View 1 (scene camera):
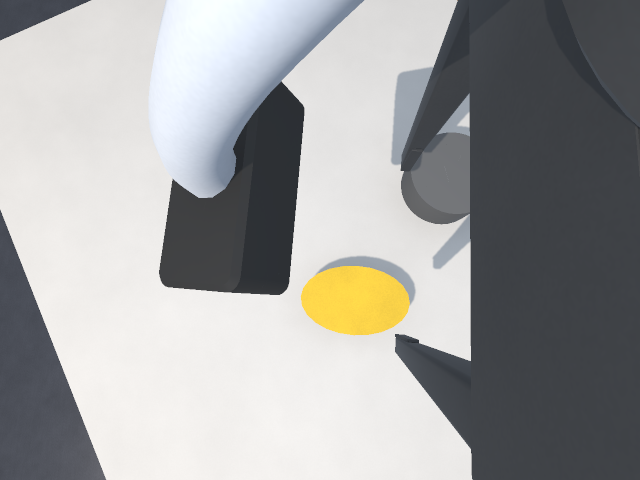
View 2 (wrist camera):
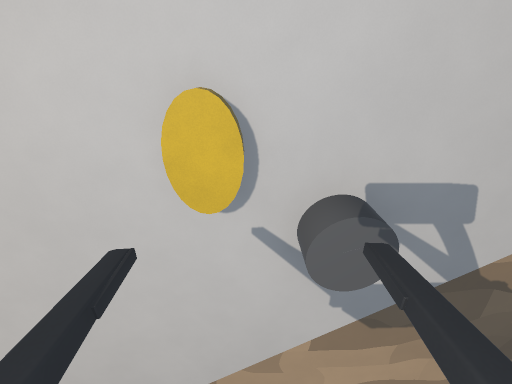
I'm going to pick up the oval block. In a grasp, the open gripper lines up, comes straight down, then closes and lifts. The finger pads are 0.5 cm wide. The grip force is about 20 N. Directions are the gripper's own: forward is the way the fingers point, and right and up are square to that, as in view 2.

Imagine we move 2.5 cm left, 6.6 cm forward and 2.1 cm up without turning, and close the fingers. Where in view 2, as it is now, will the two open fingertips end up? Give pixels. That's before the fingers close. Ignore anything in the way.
(131, 146) and (276, 144)

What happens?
It's held firmly, and lifts cleanly.
